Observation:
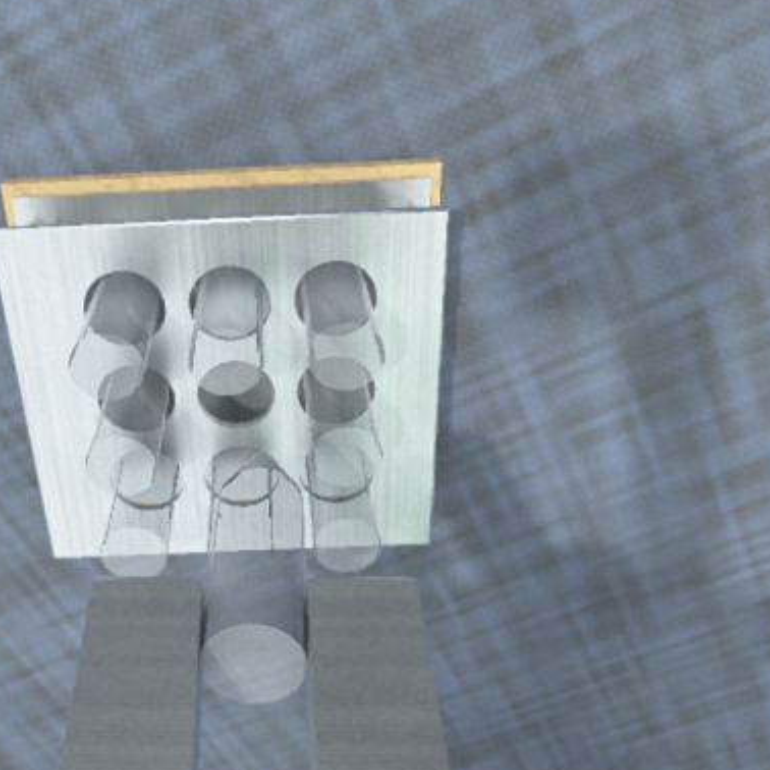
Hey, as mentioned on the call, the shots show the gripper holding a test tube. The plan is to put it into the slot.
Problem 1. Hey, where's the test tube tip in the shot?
(262, 460)

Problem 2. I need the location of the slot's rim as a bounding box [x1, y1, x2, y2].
[196, 360, 275, 428]

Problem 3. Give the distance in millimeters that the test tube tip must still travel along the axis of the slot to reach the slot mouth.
34.1 mm

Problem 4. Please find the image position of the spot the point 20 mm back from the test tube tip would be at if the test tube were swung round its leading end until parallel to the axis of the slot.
(263, 549)

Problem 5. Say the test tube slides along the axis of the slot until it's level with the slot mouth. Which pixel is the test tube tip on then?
(261, 353)

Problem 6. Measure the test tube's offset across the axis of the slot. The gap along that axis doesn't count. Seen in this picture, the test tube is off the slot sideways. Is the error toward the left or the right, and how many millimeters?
Toward the right, 4.5 mm

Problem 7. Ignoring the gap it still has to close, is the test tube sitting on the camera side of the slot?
Yes

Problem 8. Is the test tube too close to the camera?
Yes.

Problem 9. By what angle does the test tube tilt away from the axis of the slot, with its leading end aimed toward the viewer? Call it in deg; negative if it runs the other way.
-1
